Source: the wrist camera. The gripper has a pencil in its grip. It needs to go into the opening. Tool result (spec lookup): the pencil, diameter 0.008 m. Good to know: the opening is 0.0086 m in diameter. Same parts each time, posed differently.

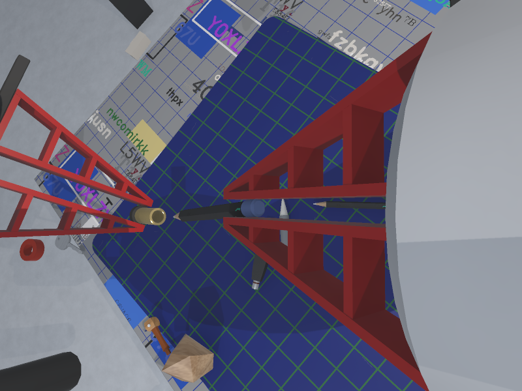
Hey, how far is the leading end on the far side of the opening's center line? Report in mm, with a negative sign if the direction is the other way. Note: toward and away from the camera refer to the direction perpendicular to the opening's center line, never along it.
3.5
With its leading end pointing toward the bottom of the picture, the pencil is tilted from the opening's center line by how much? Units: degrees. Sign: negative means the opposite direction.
3.8
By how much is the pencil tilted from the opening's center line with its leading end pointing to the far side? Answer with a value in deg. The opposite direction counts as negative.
5.2
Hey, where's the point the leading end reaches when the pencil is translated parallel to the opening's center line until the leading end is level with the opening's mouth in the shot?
(163, 216)

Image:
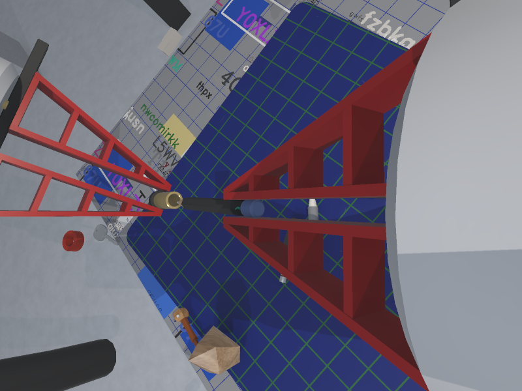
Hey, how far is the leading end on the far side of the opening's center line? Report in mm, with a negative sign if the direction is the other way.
0.0
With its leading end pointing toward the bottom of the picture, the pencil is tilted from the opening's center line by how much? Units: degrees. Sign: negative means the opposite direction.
-2.0
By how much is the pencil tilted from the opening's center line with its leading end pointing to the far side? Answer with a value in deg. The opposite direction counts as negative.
0.1
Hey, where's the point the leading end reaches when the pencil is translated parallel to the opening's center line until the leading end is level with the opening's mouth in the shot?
(174, 202)

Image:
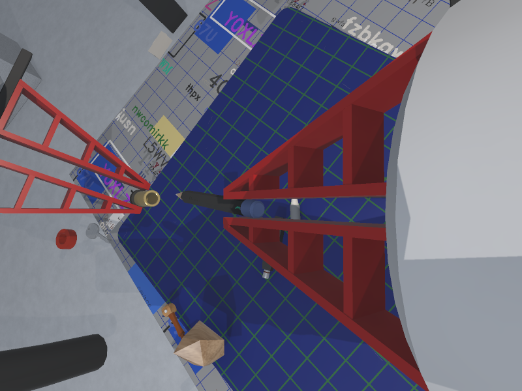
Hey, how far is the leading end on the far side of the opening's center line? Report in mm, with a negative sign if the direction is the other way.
7.2
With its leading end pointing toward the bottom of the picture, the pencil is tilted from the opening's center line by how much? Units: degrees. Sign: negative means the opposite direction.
-5.5
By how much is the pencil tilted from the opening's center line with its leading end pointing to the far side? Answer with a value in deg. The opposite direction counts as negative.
-0.1
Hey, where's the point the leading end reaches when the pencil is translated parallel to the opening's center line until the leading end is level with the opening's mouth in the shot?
(161, 195)

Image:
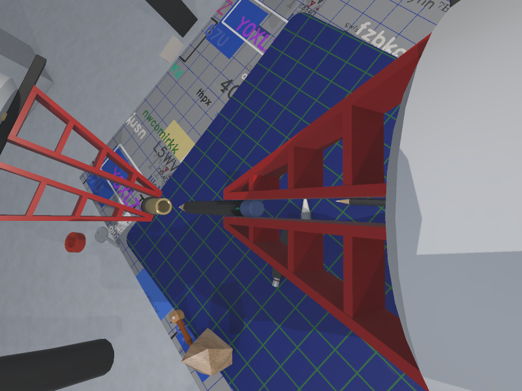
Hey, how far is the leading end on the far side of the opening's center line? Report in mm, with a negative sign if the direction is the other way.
4.0
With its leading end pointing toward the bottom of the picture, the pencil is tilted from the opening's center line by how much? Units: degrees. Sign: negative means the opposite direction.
0.0
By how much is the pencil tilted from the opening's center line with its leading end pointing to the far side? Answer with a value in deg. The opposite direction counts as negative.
0.0
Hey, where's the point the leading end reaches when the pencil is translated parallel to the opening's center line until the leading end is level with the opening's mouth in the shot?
(169, 206)

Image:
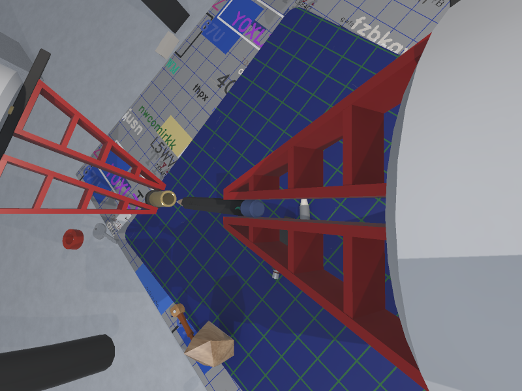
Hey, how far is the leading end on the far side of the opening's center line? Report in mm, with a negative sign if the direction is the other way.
-2.0
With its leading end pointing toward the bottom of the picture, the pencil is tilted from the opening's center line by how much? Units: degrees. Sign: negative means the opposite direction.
-2.3
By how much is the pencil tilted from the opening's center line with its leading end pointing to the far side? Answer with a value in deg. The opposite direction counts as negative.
0.0
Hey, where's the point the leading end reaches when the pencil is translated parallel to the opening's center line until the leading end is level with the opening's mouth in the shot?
(166, 201)

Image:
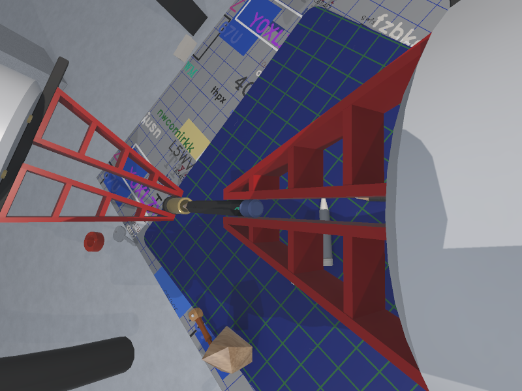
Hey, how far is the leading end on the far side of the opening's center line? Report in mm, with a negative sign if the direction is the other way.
-5.8
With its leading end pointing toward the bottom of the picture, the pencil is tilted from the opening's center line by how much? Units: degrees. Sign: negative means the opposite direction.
-0.3
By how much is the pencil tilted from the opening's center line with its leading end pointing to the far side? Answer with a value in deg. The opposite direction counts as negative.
0.0
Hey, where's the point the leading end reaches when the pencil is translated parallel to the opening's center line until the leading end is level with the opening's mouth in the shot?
(178, 206)

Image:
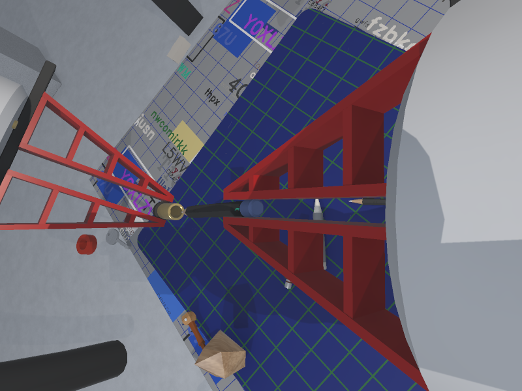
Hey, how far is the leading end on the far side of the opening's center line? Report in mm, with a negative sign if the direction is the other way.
-0.1
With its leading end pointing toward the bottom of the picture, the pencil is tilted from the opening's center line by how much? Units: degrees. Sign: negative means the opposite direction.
2.2
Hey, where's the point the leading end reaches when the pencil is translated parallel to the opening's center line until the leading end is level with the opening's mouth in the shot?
(176, 211)

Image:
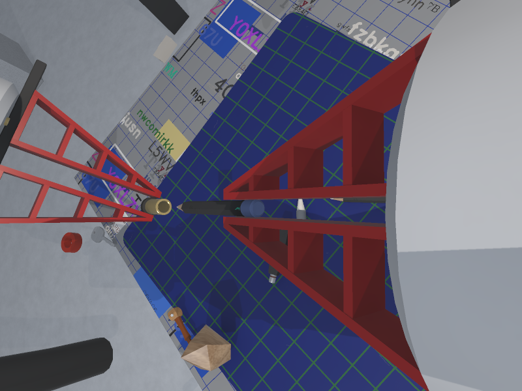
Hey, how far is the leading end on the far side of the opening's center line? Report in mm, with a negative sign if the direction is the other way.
0.0
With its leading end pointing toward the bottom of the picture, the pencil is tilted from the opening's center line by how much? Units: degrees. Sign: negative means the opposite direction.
0.0
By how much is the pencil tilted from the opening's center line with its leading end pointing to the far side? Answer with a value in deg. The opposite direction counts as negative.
0.0
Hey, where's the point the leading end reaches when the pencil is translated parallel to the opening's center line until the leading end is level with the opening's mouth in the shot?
(164, 206)
